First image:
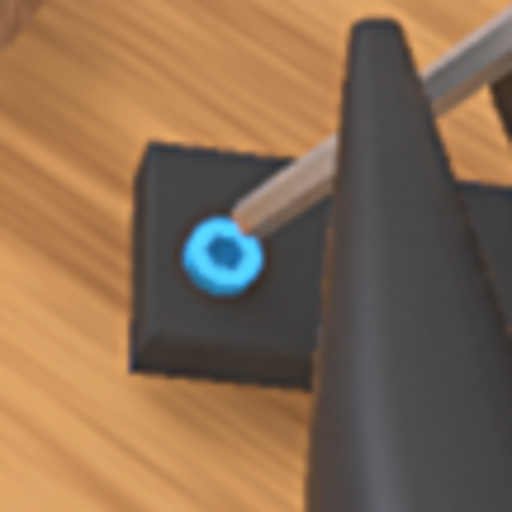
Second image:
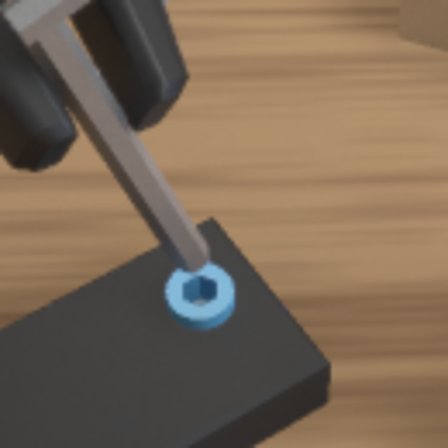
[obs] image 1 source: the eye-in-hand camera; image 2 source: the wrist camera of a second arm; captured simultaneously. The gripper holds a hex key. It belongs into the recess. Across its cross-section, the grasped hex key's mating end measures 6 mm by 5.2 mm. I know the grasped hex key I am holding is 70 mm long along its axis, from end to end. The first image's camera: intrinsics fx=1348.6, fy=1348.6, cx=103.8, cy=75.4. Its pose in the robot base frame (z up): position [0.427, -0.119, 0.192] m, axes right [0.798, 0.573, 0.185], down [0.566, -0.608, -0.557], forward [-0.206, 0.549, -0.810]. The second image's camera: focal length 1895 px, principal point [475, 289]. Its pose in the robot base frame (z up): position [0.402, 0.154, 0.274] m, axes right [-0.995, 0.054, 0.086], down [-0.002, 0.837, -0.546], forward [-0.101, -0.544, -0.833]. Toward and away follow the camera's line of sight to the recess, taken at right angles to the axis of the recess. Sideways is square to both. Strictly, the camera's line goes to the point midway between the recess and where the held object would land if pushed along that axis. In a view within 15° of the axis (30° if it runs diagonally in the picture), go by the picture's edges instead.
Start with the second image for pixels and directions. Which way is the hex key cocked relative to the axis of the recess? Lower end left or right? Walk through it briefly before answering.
Lower end at [193, 259]
50 mm back along its center line: [81, 87]
If it were straight, that would be at [179, 50]
The difference has a component of 100.1 px left
At about 7.6 px/mm, that's 100.1 / 7.6 = 13.2 mm
Its back end leans asin(13.2 / 50) = 15° that way, so its lower end points right
Final answer: Right
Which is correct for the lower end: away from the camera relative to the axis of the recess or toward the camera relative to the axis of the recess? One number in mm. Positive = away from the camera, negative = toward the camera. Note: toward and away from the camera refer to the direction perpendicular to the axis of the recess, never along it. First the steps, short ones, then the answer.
The second image: lower end at [193, 259], recess at [199, 290]
The first image: lower end at [248, 222], recess at [225, 252]
Let g be the gap along the axis, d the offset away from the second image's camera, and s the offset to the right in the second image
s ≈ -0.7 mm
In the second image it looks 5.0 mm out along the axis: 0.55 g + 0.84 d = 5.0
In the first image it looks 5.4 mm out along the axis: 0.52 g - 0.85 d + 0.03 s = 5.4
Solving: g = 9.7 mm, d = -0.4 mm
Final answer: -0.4
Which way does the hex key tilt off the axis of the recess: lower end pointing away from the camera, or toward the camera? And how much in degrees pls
Away, 5°
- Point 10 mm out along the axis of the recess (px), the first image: [243, 221]
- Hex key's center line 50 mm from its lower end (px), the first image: [474, 63]
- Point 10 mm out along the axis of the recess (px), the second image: [197, 255]
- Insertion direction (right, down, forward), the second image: [-0.09, 0.55, 0.83]
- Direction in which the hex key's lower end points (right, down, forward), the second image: [0.17, 0.44, 0.88]
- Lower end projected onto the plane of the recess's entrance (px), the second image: [195, 293]
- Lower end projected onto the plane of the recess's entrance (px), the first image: [230, 252]
